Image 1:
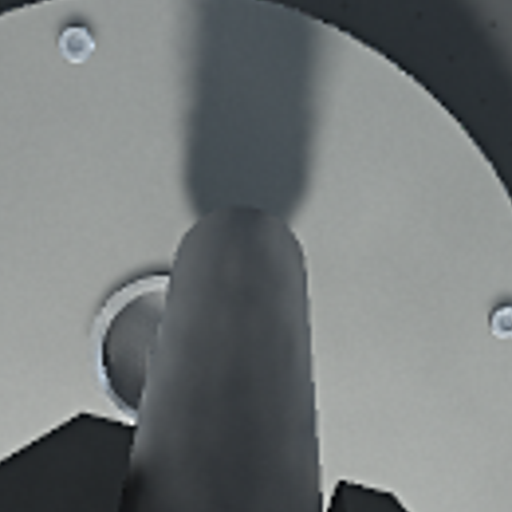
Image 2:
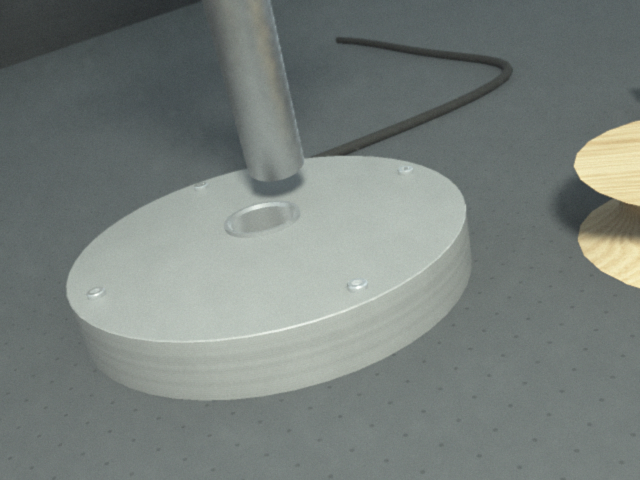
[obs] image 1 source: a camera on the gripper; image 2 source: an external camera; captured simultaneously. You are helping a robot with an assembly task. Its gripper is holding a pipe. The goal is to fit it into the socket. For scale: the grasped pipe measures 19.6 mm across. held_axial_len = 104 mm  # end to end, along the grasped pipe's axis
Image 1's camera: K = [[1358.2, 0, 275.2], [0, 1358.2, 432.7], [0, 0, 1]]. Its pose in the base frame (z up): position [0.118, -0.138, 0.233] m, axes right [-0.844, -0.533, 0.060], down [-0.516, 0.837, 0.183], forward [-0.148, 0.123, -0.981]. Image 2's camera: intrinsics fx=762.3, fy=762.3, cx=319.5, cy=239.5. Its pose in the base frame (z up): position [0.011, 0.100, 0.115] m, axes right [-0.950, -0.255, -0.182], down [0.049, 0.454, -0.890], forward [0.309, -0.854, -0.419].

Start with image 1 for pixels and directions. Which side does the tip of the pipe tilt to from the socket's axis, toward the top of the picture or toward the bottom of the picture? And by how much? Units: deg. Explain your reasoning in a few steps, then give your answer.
Tip at (239, 271)
50 mm back along its center line: (229, 399)
If it were straight, that would be at (255, 300)
The difference has a component of 100.1 px toward the bottom of the picture
At about 8.79 px/mm, that's 100.1 / 8.79 = 11.4 mm
Its tail end leans asin(11.4 / 50) = 13° that way, so its tip points toward the top of the picture
Final answer: Up, 13°
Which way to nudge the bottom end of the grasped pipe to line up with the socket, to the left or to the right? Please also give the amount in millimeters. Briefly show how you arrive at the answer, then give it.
Tip at (239, 271), socket at (168, 356)
Gap along the axis ≈ 11.2 mm
Pushed straight in, it lands at (237, 266)
Its miss has a component of 69.8 px to the right
Scale that way ≈ 6.38 px/mm
Offset = 69.8 / 6.38 = 10.9 mm
Final answer: Left, 10.9 mm
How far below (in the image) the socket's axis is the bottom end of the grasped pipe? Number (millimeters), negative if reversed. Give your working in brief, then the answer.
Tip at (239, 271), socket at (168, 356)
Gap along the axis ≈ 11.2 mm
Pushed straight in, it lands at (237, 266)
Its miss has a component of 89.0 px toward the top of the picture
Scale that way ≈ 6.37 px/mm
Offset = 89.0 / 6.37 = 14.0 mm
Final answer: -14.0
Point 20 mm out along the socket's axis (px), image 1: (166, 373)
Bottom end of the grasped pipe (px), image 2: (276, 164)
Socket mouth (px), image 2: (261, 216)
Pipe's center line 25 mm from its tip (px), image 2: (260, 100)
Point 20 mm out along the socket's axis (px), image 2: (248, 160)
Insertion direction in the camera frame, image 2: [0.18, 0.89, 0.42]
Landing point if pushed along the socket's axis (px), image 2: (282, 194)
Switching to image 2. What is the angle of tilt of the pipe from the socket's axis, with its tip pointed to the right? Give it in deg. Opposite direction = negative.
+1
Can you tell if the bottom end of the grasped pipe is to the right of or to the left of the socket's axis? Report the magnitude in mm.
Right, 8.6 mm
